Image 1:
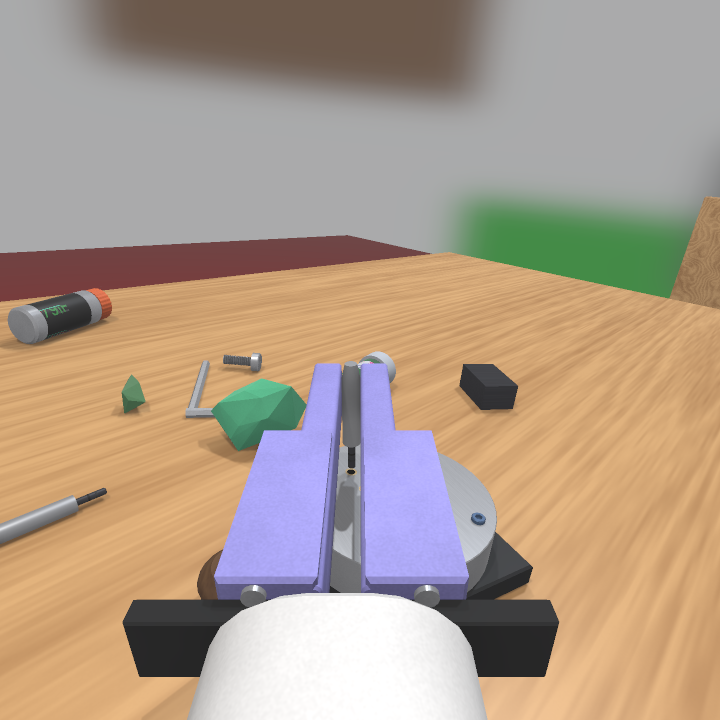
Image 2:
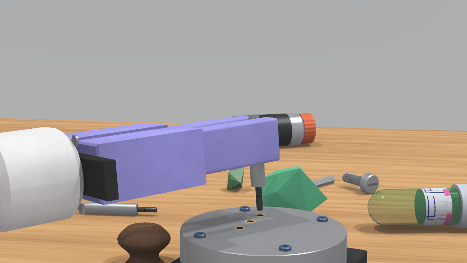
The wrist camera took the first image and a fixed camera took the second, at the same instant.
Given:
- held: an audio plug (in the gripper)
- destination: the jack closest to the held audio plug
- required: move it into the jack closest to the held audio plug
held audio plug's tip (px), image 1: [351, 467]
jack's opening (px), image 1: [351, 471]
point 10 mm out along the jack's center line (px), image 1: [352, 454]
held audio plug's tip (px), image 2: [259, 210]
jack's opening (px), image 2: [260, 215]
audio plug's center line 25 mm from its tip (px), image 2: [257, 166]
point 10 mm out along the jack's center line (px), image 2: [260, 197]
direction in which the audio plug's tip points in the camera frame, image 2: [0.07, 0.99, 0.12]
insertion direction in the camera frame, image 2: [-0.01, 0.99, 0.17]
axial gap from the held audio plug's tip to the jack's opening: 2.9 mm
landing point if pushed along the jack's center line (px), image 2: [259, 215]
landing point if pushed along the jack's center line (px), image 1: [351, 472]
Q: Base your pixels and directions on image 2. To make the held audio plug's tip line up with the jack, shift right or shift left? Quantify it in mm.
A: 0.1 mm right
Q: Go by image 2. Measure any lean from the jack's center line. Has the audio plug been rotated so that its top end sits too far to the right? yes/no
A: no
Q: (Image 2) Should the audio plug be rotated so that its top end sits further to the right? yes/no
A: yes
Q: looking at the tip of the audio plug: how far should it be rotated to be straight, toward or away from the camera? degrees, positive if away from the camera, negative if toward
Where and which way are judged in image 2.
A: +3°
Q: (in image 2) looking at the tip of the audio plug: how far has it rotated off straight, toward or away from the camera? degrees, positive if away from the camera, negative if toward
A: -3°
